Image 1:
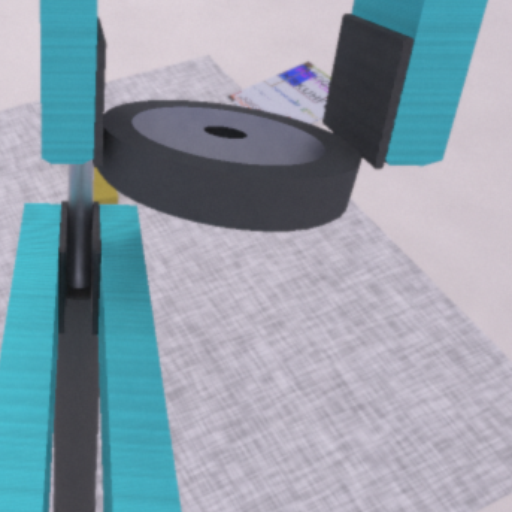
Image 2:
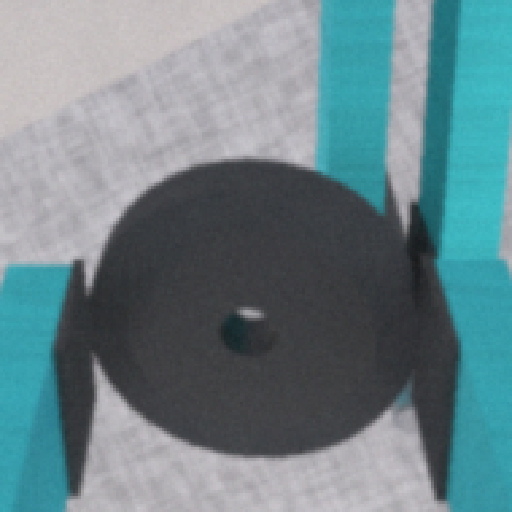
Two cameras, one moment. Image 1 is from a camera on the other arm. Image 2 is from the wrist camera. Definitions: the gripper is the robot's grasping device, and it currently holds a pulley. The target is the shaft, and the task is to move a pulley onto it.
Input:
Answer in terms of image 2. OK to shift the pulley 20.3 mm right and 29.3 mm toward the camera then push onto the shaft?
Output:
No. That move goes the wrong way. Swing the pulley's rear end 6° right, pivoting on its leading end. Shift the pulley 20.3 mm right and 29.3 mm away from the camera. Then push it straight on.
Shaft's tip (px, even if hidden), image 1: (81, 154)
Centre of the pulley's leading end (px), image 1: (215, 179)
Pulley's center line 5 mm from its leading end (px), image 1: (220, 154)
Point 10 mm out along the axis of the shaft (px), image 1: (82, 112)
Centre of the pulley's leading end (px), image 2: (253, 294)
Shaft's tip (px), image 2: (412, 420)
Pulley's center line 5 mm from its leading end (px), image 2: (250, 315)
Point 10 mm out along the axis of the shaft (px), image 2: (422, 464)
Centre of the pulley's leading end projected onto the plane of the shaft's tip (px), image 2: (252, 275)
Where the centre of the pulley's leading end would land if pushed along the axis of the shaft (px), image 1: (212, 205)
